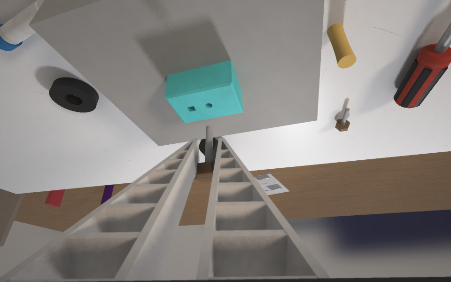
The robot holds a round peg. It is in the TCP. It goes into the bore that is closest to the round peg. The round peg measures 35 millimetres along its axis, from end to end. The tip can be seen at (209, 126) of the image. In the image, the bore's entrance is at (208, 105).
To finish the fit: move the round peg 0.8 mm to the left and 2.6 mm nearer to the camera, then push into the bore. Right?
Yes. It's already straight, so go ahead.
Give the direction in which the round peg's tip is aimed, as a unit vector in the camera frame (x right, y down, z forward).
[-0.01, -0.86, 0.51]
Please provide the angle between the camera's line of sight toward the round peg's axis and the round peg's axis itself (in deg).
56
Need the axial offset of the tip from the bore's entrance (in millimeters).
15.1
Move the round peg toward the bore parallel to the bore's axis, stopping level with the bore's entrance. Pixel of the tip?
(210, 108)
